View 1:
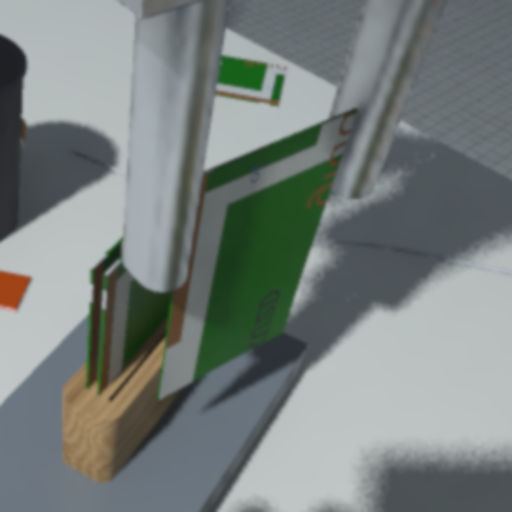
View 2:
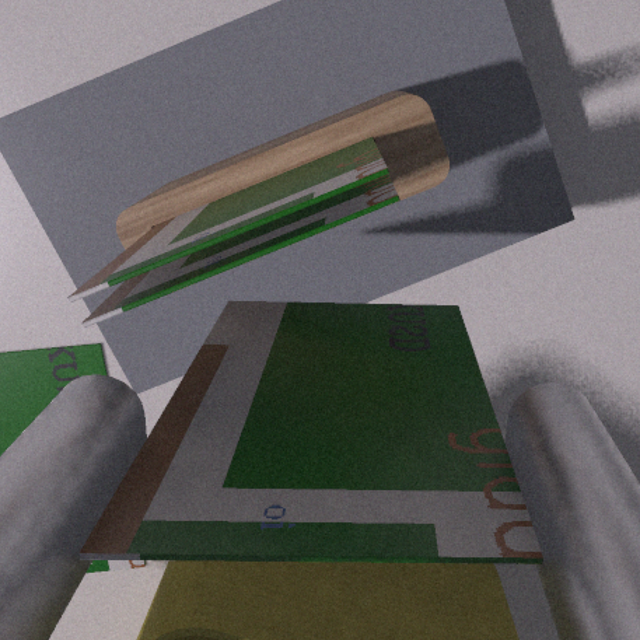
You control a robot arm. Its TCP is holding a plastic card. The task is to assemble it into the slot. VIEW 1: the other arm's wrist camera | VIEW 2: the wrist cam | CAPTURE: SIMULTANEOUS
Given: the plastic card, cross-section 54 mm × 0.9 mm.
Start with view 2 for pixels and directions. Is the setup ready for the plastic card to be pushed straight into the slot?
No. Swing the plastic card's back end 2° right, pivoting on its tip. Turn it 23° counterclockwise, as seen from its back end. Move the plastic card 18 mm left and 17 mm towards the camera. Then slide it straight in.
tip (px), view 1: (222, 364)
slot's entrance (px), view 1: (152, 350)
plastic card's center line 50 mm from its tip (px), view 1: (249, 253)
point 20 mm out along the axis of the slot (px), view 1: (158, 308)
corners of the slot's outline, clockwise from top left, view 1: (187, 306), (190, 307), (112, 400), (109, 398)
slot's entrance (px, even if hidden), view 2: (279, 221)
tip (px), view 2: (344, 304)
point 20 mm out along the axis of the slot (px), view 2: (270, 241)
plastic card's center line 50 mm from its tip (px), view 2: (331, 408)
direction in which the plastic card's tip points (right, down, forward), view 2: [-0.02, -0.29, 0.96]
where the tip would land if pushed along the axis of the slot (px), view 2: (344, 301)
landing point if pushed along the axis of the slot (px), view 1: (221, 369)
